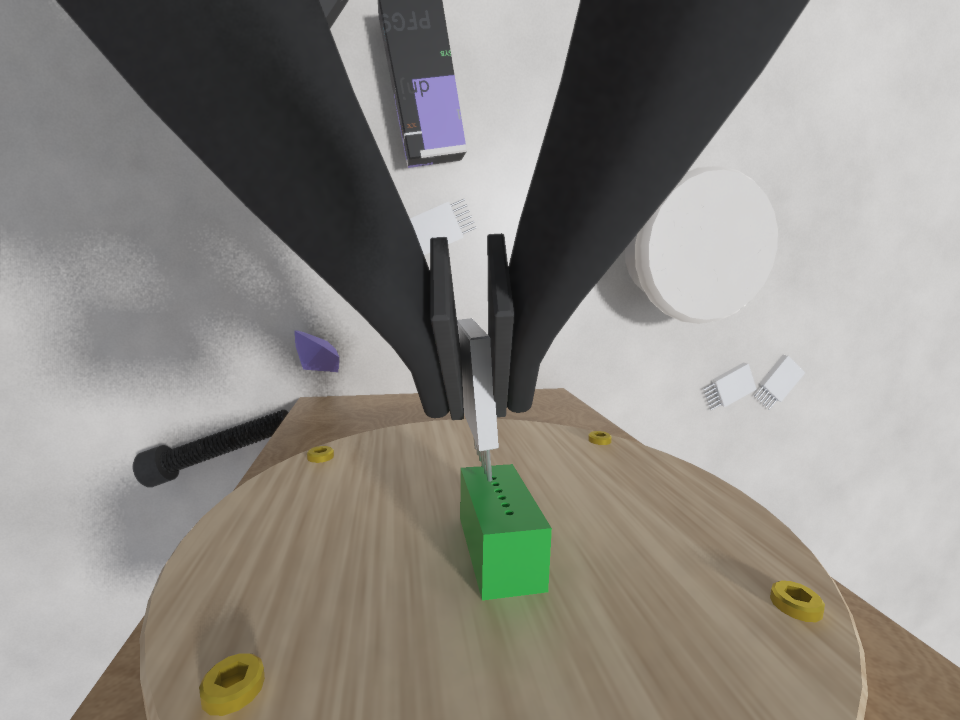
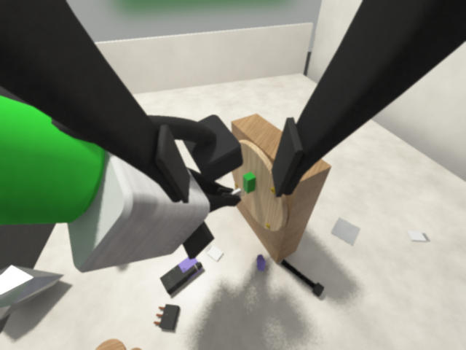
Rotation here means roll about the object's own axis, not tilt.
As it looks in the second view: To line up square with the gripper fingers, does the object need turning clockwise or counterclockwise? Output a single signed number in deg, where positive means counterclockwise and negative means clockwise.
-10

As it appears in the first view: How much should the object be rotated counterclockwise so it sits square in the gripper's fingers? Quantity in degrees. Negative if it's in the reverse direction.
-10

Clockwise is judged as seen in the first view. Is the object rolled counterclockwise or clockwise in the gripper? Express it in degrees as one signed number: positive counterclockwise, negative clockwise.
+10

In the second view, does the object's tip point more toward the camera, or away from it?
Away
